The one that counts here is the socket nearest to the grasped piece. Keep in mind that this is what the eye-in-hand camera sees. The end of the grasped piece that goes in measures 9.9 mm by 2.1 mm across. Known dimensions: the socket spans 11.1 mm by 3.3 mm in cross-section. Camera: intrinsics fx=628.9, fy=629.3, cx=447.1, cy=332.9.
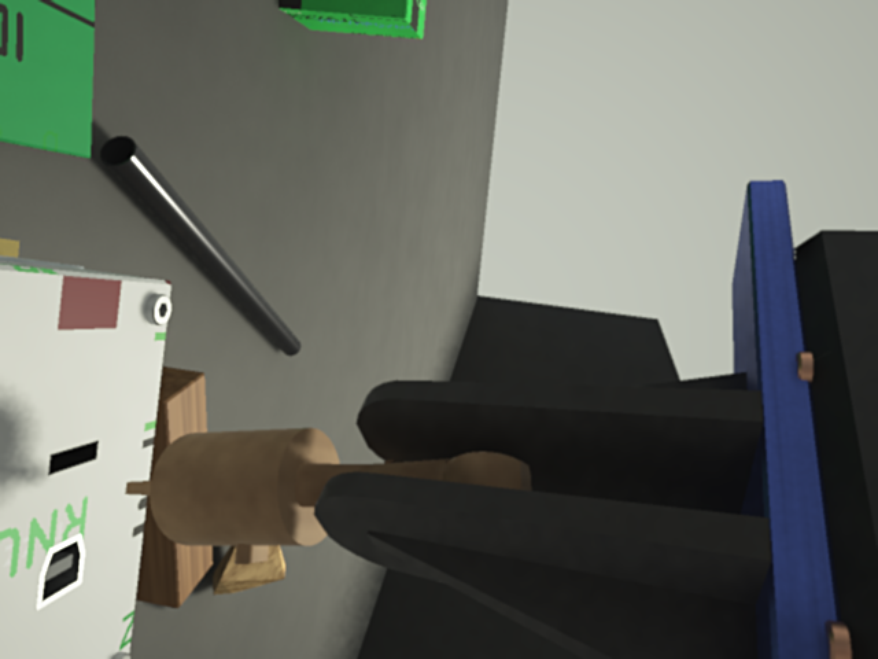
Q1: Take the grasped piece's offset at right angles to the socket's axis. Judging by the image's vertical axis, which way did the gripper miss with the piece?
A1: Down
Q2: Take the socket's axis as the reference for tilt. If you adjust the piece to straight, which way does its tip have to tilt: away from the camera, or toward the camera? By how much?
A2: Toward the camera, 10 degrees
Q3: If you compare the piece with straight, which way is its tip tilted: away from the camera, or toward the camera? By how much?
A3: Away from the camera, 10 degrees
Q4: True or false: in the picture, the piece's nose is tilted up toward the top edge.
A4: False
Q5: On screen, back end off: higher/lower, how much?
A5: Higher, 9°
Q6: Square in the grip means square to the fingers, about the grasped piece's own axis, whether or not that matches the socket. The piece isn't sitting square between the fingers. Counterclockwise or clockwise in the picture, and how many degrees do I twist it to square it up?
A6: Clockwise, 30°
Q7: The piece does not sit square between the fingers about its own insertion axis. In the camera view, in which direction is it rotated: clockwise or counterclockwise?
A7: Counterclockwise
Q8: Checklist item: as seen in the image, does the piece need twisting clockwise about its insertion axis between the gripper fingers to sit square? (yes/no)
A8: Yes
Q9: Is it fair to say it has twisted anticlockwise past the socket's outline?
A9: No
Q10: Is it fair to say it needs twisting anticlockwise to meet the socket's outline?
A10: Yes
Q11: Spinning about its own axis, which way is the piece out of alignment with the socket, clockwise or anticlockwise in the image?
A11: It's out clockwise.
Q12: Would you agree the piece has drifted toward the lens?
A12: No
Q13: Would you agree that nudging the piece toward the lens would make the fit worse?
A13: No
